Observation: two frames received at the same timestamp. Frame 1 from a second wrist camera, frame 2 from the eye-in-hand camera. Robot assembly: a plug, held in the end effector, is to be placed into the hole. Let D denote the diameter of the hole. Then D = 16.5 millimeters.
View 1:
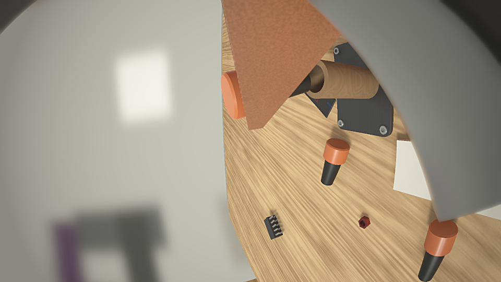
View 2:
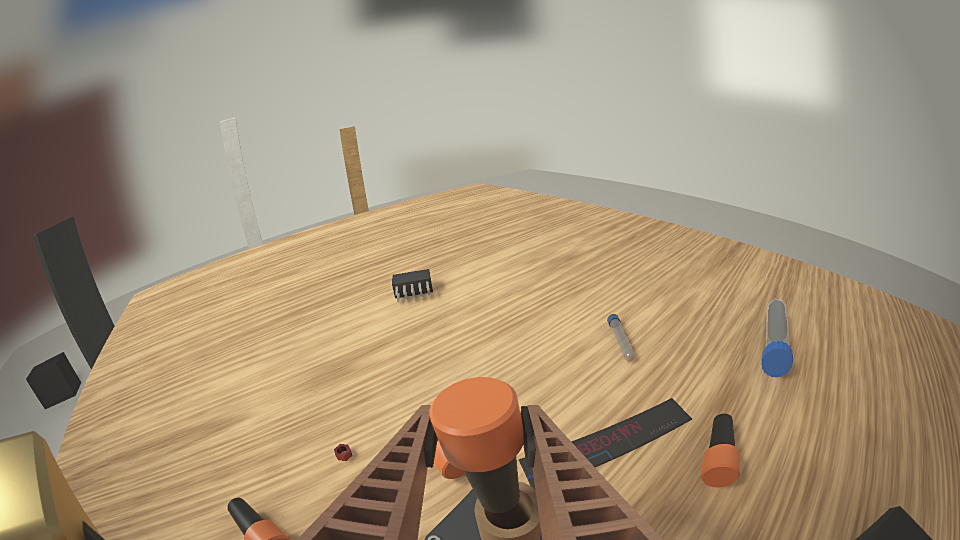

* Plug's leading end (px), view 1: [303, 80]
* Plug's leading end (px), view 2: [499, 497]
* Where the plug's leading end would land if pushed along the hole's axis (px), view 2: [501, 509]
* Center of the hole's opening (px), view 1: [314, 78]
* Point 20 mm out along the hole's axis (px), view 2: [507, 479]
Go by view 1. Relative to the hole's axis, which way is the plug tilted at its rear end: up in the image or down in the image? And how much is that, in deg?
Down, 9 deg
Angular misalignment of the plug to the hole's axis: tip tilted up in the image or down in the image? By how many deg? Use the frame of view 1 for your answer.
Up, 9 deg
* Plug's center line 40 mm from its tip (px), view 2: [473, 407]
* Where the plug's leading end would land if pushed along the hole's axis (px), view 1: [316, 81]
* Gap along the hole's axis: 9.5 mm
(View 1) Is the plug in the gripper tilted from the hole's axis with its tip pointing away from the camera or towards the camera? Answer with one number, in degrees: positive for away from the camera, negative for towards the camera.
0
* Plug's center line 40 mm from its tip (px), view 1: [231, 95]
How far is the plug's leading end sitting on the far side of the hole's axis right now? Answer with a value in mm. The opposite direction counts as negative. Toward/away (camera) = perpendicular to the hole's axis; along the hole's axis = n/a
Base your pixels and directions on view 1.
-2.1
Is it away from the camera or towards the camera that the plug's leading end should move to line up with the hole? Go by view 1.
Away
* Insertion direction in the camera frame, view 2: [0.09, 0.90, 0.42]
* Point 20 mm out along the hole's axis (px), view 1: [284, 77]
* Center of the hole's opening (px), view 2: [508, 508]
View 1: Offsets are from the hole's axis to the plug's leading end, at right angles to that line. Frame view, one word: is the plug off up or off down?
down
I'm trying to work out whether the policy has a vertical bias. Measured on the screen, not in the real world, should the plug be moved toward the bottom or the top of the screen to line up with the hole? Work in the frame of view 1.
Top
